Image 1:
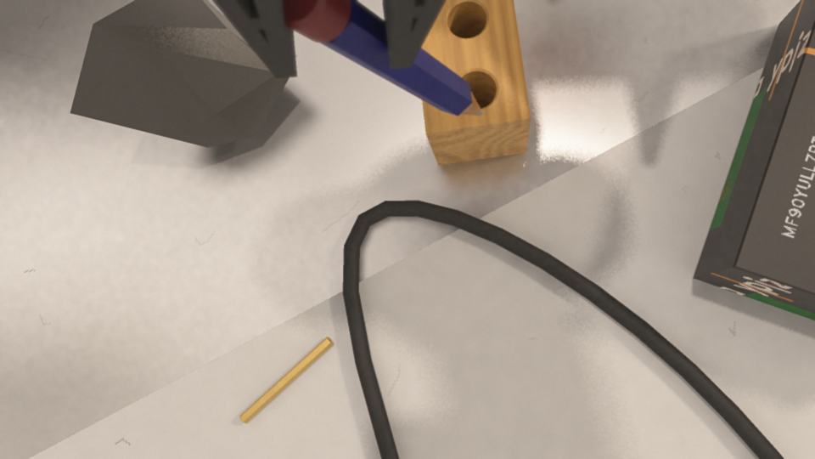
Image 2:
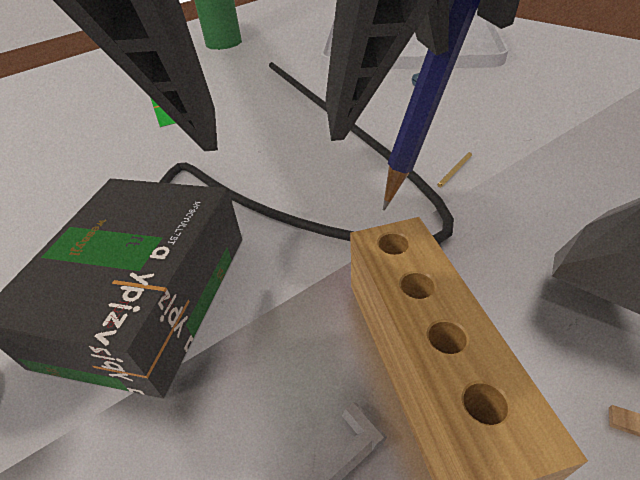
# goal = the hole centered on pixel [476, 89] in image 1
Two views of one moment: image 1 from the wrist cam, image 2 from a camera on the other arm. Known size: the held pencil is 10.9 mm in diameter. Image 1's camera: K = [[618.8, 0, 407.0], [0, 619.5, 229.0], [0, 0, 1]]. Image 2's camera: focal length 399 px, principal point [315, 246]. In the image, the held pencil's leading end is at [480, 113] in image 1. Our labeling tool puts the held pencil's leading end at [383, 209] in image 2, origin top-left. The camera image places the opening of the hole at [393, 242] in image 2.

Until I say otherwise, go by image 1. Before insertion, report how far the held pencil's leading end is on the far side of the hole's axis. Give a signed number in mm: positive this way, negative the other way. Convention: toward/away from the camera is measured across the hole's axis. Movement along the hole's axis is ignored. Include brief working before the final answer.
Image 1: lower end at [480, 113], hole at [476, 89]
Image 2: lower end at [383, 209], hole at [393, 242]
Let g be the gap along the axis, d the offset away from image 1's camera, and s the offset to the right in image 1
s ≈ 0.7 mm
In image 1 it looks -7.5 mm out along the axis: 0.37 g + 0.93 d = -7.5
In image 2 it looks 14.4 mm out along the axis: 0.71 g - 0.64 d - 0.3 s = 14.4
Solving: g = 9.8 mm, d = -12.0 mm
So: -12.0
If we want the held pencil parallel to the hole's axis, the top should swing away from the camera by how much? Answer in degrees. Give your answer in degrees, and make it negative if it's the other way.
4
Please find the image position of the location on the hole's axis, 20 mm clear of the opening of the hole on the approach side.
[473, 63]
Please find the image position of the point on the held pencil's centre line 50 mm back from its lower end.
[411, 68]
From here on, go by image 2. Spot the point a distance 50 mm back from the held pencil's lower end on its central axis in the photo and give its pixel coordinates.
[425, 99]
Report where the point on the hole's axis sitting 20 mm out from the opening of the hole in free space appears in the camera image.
[396, 208]
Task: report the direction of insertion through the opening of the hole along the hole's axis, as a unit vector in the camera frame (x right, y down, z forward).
[0.07, 0.70, 0.71]
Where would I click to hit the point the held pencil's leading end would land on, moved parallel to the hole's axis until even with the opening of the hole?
[382, 225]
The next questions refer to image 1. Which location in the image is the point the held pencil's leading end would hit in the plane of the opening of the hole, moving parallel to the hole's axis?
[481, 124]
